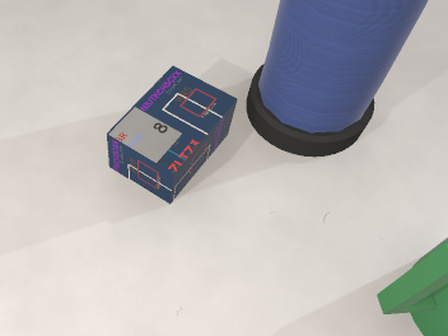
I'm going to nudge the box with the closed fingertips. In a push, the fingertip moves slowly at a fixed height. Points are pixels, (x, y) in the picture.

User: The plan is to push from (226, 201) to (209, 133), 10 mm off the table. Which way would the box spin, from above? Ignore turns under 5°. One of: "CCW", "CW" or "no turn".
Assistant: CCW

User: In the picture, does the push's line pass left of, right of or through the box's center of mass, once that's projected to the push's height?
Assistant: Right of it

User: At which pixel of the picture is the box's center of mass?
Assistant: (171, 134)

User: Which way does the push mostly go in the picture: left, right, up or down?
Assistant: up
